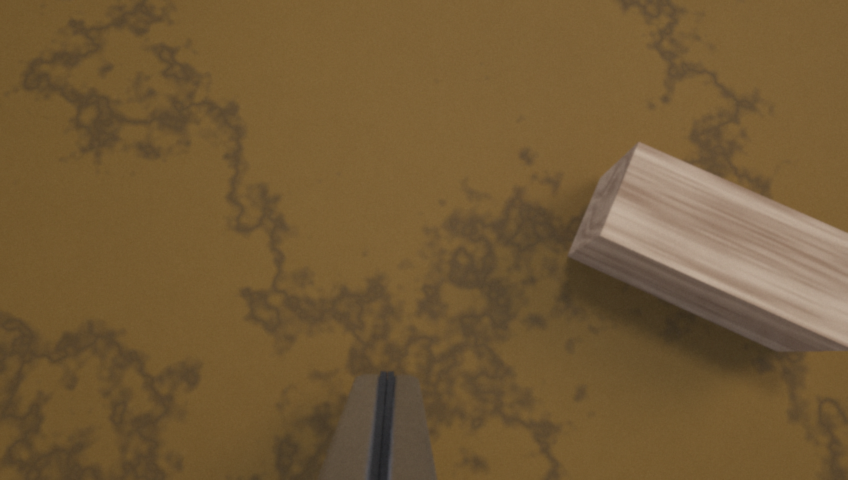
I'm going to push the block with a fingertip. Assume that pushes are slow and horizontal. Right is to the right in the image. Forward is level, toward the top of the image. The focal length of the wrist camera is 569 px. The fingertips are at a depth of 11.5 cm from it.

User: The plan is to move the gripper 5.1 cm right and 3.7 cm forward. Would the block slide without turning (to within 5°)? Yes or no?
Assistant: No
